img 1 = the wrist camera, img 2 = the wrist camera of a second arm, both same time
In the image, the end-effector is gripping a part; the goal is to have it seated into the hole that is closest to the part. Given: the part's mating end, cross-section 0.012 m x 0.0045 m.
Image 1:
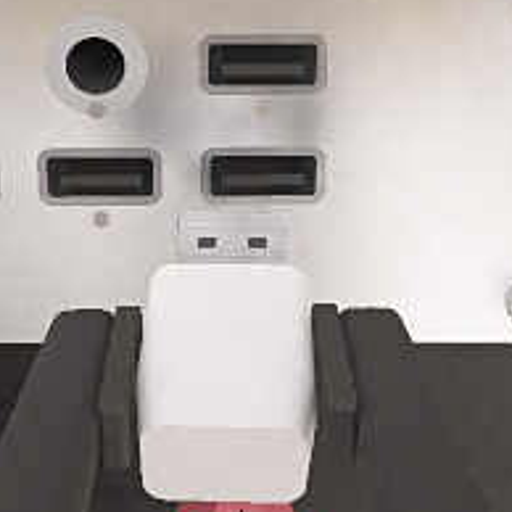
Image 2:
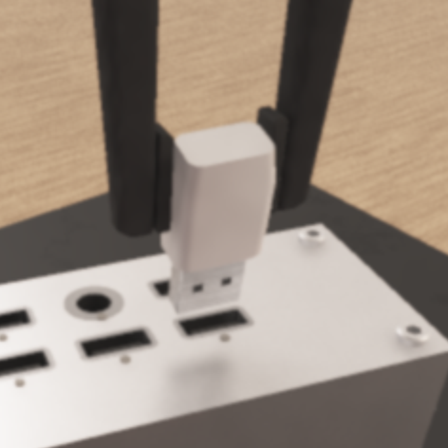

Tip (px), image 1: (233, 227)
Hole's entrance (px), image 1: (263, 175)
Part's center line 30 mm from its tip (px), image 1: (224, 445)
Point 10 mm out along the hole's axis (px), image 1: (266, 213)
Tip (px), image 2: (203, 300)
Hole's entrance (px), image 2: (213, 322)
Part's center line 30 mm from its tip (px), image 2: (223, 154)
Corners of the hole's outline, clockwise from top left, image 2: (177, 321), (237, 308), (249, 323), (187, 336)
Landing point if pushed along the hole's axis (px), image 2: (201, 334)
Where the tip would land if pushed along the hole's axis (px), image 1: (232, 198)
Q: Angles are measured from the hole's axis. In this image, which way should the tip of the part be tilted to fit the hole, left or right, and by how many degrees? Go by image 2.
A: Right, 2 degrees
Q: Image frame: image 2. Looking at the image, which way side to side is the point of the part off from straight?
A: Left
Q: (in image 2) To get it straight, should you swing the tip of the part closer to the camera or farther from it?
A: closer
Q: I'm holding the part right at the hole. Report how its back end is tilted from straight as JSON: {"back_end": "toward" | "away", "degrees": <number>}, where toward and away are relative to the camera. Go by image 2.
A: {"back_end": "toward", "degrees": 10}
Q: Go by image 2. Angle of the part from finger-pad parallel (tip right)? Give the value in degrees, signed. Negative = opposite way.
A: 2
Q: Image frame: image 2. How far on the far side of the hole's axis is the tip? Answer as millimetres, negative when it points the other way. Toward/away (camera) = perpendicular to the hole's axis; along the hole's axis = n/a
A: -4.1
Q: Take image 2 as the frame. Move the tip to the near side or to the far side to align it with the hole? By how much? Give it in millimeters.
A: Far side, 4.1 mm
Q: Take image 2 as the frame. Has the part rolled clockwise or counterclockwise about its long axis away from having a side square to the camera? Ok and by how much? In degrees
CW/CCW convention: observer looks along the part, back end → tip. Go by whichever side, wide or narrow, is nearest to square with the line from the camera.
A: Counterclockwise, 28°
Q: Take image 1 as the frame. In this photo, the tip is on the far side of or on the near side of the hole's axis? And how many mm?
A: Far side, 2.6 mm
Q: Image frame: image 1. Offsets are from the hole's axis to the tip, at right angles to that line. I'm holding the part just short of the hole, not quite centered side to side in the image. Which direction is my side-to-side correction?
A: Rightward.
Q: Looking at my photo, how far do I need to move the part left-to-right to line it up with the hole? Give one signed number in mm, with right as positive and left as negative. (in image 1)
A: +3.7 mm
